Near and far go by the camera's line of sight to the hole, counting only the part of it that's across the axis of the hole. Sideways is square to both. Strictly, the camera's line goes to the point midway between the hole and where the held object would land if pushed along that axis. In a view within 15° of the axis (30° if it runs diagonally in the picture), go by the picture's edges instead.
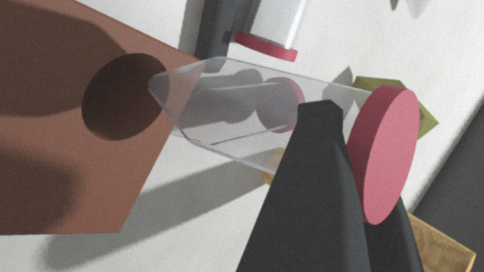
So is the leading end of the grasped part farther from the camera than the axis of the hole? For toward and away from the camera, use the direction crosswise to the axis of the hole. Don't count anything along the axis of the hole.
yes
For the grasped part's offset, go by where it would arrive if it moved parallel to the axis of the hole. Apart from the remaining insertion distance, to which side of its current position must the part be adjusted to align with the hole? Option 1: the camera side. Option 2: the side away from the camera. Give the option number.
1
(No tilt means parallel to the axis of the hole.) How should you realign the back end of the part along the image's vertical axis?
Tilt it down
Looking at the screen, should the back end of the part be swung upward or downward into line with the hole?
downward
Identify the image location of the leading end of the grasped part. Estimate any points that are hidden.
[157, 84]
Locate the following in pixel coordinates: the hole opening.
[129, 97]
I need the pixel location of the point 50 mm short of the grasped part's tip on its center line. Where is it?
[280, 121]
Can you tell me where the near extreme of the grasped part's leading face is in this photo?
[149, 79]
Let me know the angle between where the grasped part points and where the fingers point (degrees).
69°
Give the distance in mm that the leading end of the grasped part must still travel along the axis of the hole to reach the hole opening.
4.0 mm
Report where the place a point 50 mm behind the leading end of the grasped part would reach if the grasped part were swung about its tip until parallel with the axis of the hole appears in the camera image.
[270, 146]
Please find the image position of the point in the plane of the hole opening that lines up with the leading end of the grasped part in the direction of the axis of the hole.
[149, 80]
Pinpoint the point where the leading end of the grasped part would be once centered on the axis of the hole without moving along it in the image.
[136, 101]
